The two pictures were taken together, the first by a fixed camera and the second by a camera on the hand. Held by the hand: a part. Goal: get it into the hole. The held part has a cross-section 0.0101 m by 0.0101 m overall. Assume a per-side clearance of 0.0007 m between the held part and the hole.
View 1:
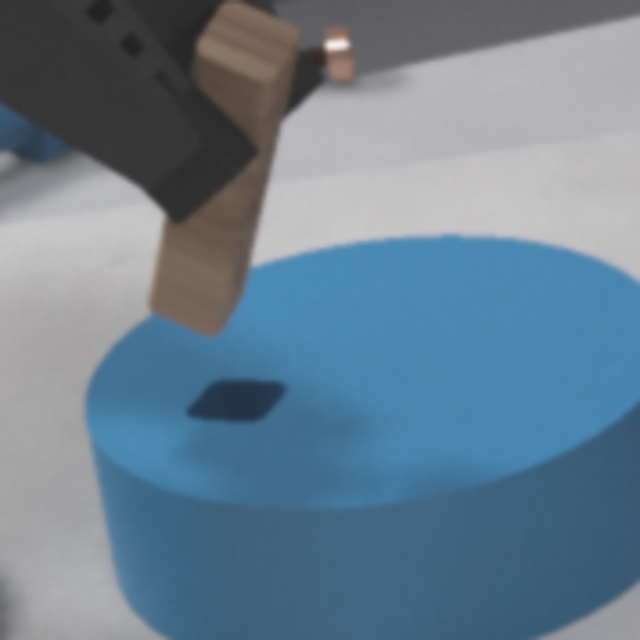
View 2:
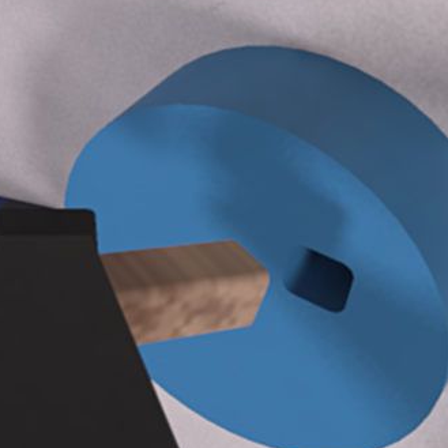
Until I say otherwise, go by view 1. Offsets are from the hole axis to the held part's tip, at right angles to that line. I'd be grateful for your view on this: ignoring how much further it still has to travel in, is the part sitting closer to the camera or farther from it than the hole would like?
closer

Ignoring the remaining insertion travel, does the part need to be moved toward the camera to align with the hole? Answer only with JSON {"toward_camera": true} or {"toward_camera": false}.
{"toward_camera": false}

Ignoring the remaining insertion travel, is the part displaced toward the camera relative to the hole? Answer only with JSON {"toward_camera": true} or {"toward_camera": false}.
{"toward_camera": true}

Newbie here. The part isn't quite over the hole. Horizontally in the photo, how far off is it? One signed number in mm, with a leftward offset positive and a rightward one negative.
+3 mm

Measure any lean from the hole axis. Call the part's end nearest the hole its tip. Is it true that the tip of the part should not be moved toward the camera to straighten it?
No

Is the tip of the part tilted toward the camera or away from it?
away

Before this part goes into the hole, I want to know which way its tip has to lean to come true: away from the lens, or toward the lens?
Toward the lens

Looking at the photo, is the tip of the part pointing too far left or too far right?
It's pointing too far left.

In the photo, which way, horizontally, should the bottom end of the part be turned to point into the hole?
Right
